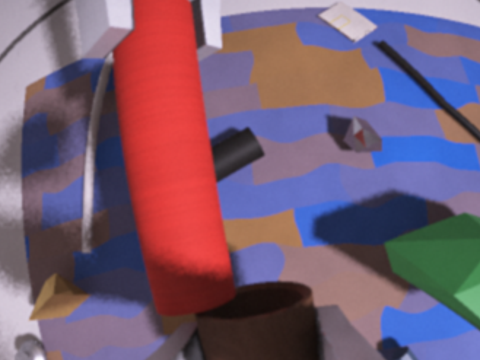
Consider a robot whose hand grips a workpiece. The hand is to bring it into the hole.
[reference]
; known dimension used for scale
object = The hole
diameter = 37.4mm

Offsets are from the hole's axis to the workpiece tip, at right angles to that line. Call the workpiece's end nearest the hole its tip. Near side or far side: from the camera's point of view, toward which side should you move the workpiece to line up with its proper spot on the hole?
Near side
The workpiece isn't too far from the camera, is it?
Yes, it is.
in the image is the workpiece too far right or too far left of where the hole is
too far left
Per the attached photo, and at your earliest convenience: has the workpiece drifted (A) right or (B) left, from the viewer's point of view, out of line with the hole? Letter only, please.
B
